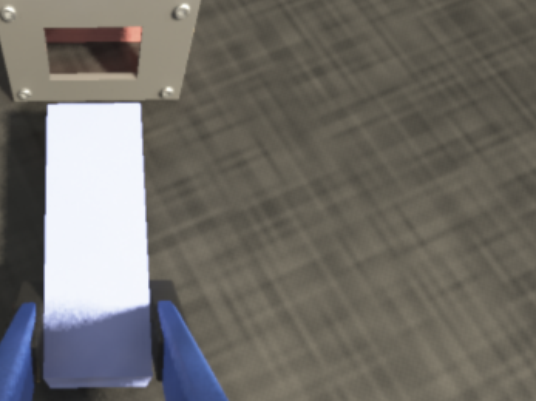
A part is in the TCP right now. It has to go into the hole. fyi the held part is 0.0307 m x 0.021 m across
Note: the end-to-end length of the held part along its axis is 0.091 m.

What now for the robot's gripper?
It's lined up and straight, so push it straight in.

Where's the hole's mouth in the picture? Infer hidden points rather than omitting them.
(93, 55)

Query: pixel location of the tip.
(94, 124)

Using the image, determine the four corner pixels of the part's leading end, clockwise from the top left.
(47, 104), (140, 103), (135, 141), (53, 143)

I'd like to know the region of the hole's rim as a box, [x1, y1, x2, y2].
[42, 26, 142, 80]

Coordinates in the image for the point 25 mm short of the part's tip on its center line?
(95, 187)

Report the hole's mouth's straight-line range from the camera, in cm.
20.5 cm

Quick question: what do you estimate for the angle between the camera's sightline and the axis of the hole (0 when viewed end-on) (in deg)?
46

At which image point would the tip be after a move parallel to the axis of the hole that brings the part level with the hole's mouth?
(93, 56)
